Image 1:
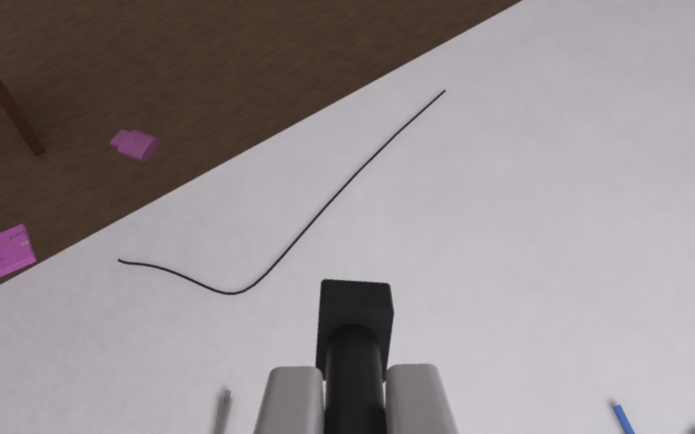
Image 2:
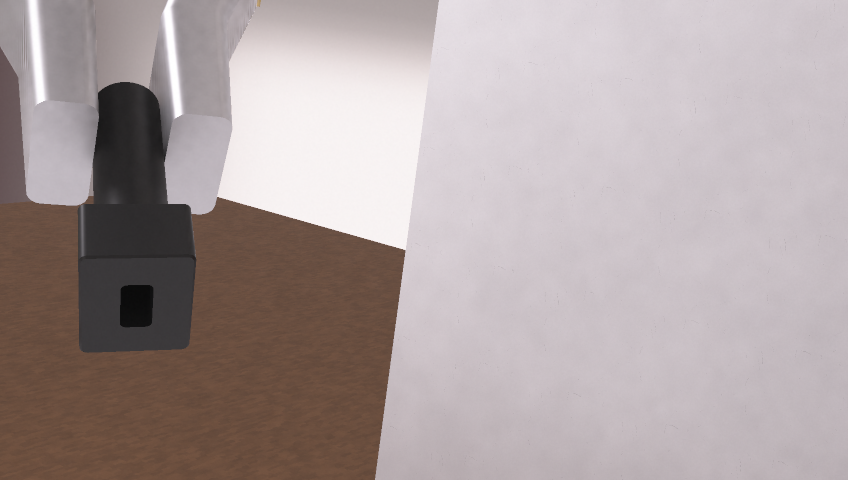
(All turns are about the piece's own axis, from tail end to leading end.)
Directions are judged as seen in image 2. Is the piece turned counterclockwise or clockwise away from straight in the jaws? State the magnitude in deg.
Counterclockwise, 6°

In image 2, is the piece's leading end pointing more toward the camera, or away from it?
Toward

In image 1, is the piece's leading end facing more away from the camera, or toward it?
Away
